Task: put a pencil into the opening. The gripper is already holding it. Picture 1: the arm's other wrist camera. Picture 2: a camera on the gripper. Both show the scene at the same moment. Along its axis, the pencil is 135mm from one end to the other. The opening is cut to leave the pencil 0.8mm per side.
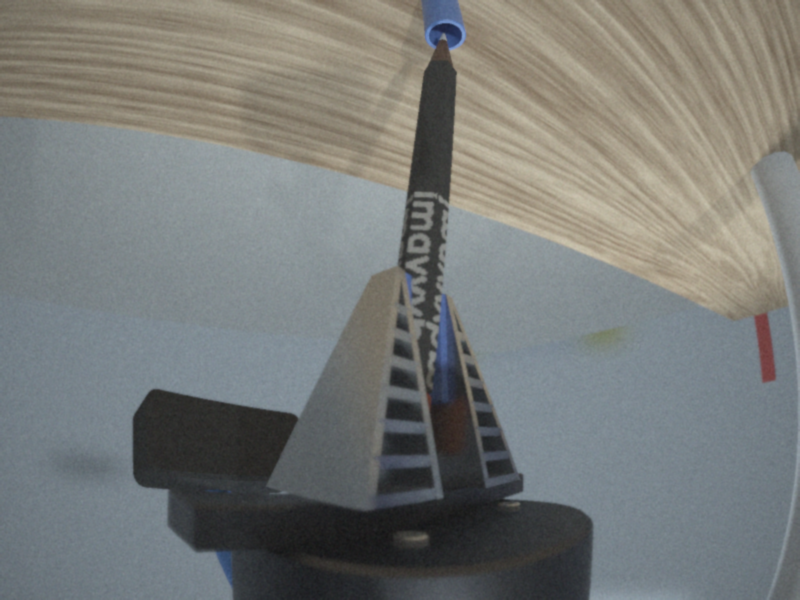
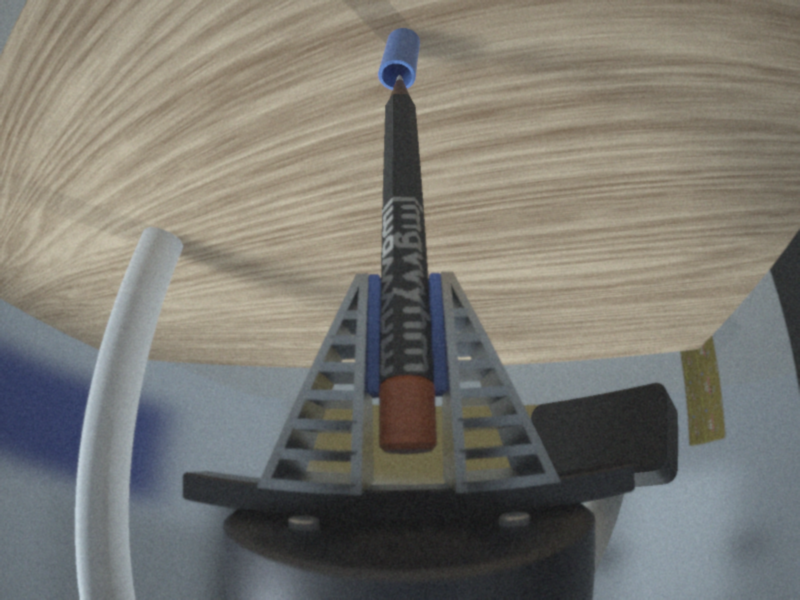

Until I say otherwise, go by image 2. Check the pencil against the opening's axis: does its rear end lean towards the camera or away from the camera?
towards
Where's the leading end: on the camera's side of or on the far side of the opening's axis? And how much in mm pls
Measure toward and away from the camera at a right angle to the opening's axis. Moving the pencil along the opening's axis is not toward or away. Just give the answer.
0 mm
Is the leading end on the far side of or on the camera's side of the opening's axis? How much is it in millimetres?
0 mm
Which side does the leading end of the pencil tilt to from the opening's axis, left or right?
left
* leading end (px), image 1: [443, 34]
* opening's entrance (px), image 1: [445, 35]
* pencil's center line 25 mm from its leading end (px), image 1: [440, 73]
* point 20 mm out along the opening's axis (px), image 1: [450, 68]
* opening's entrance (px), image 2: [396, 76]
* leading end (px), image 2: [399, 76]
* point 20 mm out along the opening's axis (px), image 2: [391, 102]
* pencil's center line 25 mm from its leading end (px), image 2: [400, 106]
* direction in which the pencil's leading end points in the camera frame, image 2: [-0.01, -0.86, 0.51]
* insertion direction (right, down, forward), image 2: [0.09, -0.90, 0.43]
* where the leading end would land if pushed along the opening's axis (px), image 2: [399, 76]
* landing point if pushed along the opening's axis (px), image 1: [443, 34]
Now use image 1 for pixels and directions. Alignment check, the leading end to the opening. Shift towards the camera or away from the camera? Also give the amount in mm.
1 mm away
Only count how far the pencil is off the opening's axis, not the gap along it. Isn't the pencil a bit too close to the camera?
Yes
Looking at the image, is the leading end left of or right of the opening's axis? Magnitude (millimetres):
1 mm left
